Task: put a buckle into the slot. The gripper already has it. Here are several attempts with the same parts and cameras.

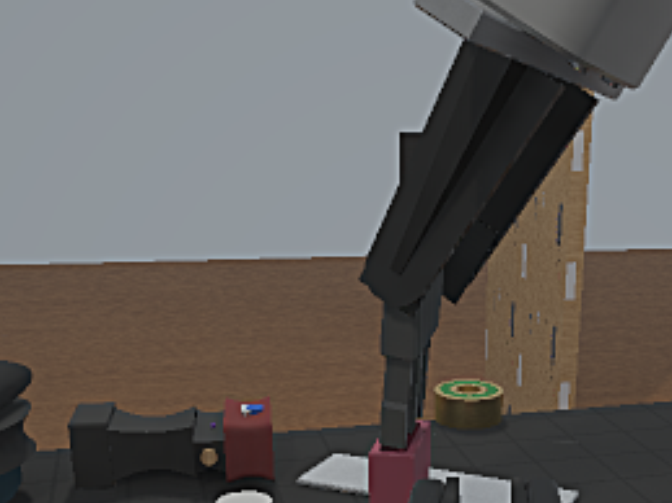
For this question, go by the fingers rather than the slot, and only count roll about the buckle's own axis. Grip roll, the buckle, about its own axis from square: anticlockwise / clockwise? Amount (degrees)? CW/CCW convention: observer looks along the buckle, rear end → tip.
anticlockwise, 10 degrees
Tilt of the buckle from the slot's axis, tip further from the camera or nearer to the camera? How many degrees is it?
further, 8 degrees
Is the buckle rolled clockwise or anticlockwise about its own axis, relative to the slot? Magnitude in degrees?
clockwise, 4 degrees
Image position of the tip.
[401, 429]
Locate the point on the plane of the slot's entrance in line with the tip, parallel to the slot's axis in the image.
[401, 436]

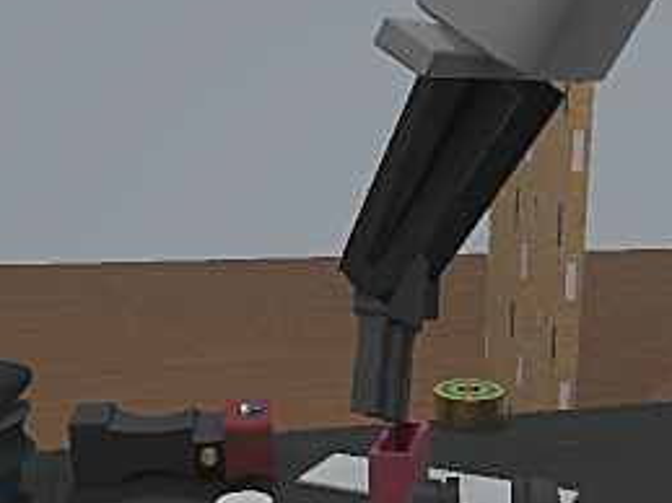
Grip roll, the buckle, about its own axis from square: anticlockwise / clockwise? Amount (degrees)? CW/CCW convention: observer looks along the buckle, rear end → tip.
anticlockwise, 1 degree
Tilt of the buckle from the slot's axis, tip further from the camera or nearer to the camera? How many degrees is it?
nearer, 24 degrees
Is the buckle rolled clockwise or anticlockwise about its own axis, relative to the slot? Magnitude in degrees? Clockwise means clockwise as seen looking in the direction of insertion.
clockwise, 14 degrees
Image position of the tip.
[379, 417]
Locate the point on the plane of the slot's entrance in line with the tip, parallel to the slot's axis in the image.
[379, 436]

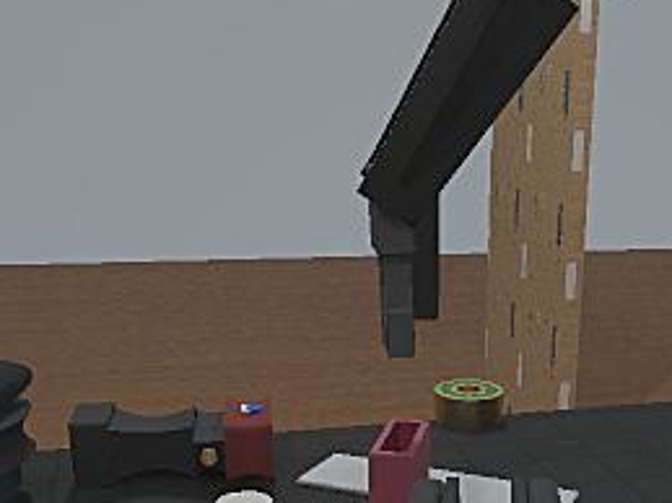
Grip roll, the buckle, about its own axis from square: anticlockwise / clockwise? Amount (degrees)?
anticlockwise, 5 degrees
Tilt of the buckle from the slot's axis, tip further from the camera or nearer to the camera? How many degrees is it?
nearer, 4 degrees
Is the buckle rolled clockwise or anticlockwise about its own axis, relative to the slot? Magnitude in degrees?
anticlockwise, 15 degrees
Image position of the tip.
[398, 350]
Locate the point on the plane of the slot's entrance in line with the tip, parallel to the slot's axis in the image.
[398, 433]

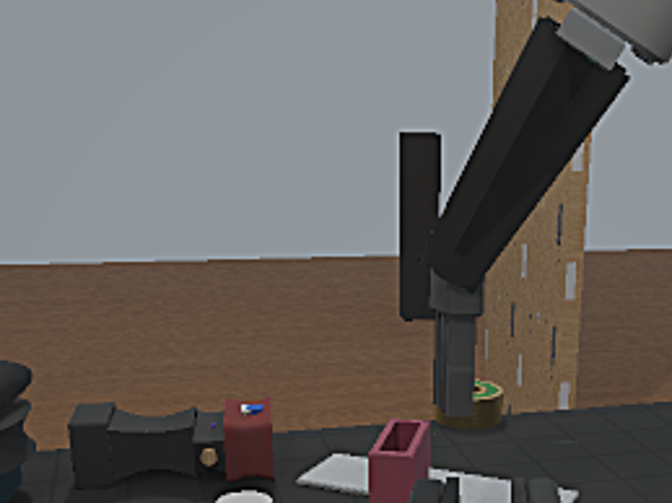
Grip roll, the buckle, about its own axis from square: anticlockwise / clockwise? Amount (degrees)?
anticlockwise, 18 degrees
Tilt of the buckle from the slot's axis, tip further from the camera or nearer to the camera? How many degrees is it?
nearer, 9 degrees
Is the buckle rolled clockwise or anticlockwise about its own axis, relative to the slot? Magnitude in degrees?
anticlockwise, 18 degrees
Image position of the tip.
[451, 409]
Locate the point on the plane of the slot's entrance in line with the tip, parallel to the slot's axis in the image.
[451, 437]

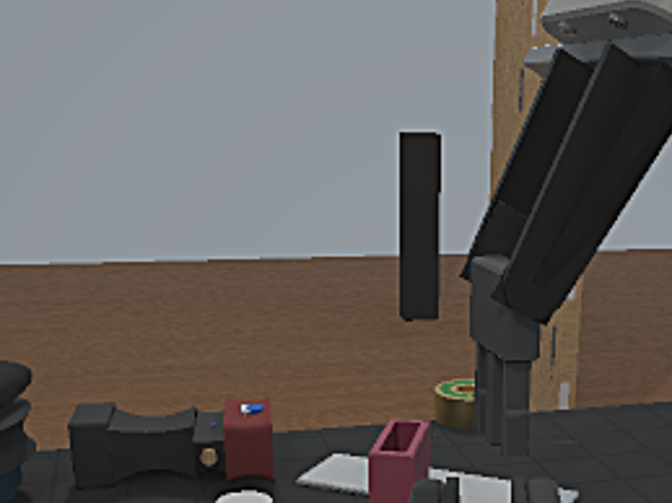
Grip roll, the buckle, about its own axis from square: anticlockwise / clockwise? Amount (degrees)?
anticlockwise, 5 degrees
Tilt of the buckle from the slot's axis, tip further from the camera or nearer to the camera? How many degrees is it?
0 degrees
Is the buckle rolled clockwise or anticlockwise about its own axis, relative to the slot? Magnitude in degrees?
anticlockwise, 27 degrees
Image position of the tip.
[499, 442]
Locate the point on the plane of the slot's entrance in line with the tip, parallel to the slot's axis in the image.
[499, 443]

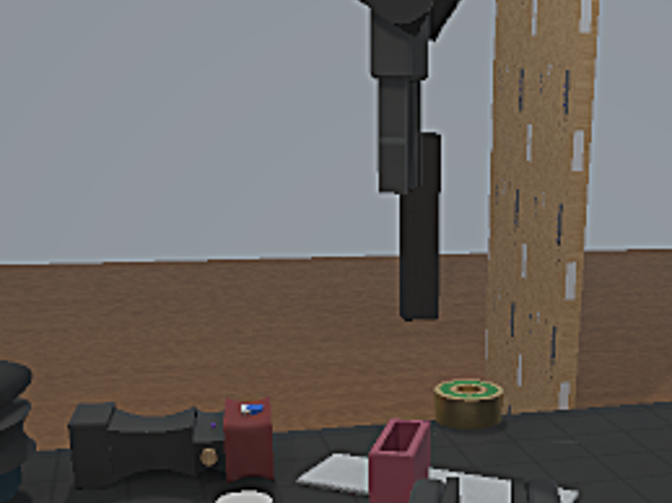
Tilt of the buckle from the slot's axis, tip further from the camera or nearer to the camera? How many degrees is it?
0 degrees
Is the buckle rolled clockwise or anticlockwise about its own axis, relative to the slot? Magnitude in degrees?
0 degrees
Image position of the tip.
[400, 189]
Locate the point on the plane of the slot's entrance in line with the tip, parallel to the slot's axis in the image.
[400, 436]

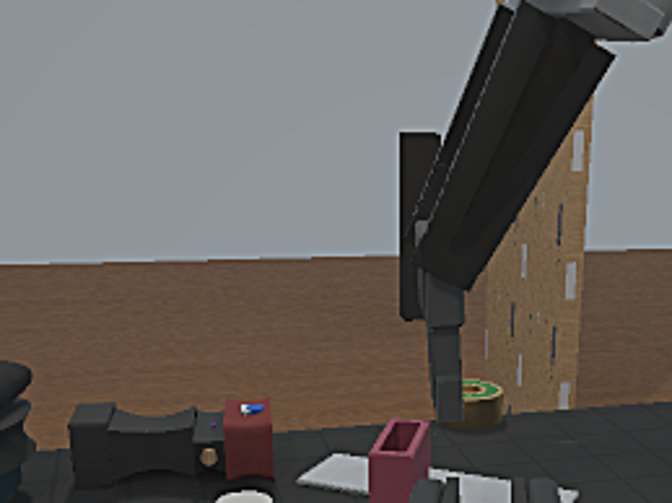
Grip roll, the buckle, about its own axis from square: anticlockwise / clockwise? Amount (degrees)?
0 degrees
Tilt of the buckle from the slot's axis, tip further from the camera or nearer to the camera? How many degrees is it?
further, 2 degrees
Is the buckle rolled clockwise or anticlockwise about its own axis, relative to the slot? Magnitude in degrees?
anticlockwise, 13 degrees
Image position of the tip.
[447, 408]
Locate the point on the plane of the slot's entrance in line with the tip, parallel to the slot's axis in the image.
[446, 438]

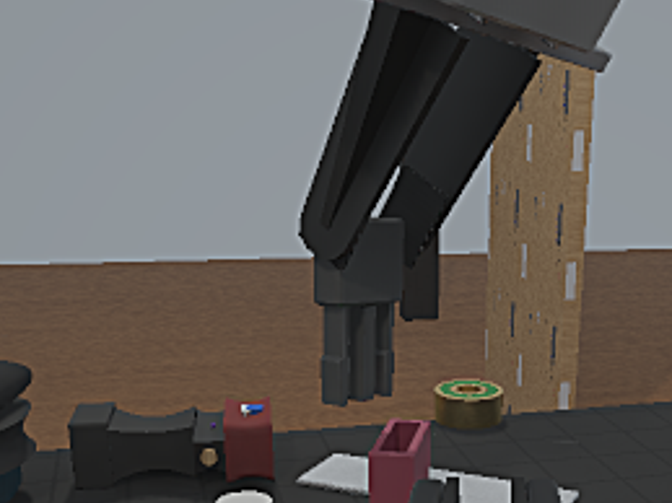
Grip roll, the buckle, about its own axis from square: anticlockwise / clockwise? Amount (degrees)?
0 degrees
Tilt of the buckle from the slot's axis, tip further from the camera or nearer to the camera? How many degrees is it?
nearer, 7 degrees
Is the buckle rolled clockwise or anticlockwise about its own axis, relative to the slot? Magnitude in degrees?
clockwise, 26 degrees
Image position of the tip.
[358, 399]
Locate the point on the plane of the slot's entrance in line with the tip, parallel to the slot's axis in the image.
[358, 434]
